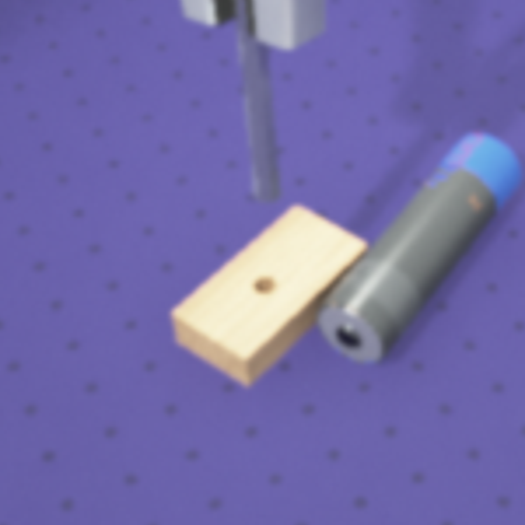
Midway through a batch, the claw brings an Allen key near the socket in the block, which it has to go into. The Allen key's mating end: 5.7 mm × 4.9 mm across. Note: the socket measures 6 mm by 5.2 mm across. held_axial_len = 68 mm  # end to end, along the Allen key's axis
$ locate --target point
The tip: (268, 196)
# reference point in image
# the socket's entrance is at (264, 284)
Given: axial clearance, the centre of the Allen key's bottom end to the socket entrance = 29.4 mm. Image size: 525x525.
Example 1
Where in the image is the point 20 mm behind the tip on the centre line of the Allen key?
(260, 122)
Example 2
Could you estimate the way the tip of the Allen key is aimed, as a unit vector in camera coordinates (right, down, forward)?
[-0.05, 0.70, 0.71]
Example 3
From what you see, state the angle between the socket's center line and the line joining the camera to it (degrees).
42
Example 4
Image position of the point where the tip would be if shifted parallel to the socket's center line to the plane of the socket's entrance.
(277, 289)
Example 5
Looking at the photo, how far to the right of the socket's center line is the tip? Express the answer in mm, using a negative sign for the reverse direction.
2.8
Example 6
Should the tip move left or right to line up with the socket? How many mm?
2.8 mm left
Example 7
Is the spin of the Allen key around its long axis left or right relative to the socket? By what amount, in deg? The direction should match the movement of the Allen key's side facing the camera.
Unclear from this view: probably between 31 degrees left and 13 degrees right. I'd look again from closer, or from another side.
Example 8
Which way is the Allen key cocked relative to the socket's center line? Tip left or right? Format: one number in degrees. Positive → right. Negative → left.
0
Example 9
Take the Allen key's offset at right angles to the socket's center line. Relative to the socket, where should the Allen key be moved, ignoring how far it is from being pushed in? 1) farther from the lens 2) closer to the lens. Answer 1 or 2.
1
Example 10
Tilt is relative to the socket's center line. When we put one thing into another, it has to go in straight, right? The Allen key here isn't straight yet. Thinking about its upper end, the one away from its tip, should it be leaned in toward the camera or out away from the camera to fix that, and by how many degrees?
In toward the camera, 2 degrees.
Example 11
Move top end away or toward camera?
toward
